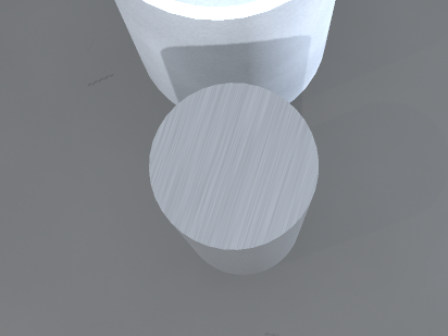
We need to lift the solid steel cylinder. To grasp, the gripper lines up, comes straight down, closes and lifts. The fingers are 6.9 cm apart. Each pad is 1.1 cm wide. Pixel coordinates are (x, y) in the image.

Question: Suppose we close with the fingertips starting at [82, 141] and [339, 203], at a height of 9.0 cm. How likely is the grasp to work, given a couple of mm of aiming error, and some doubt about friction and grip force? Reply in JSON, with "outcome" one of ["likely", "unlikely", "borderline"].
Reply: {"outcome": "borderline"}
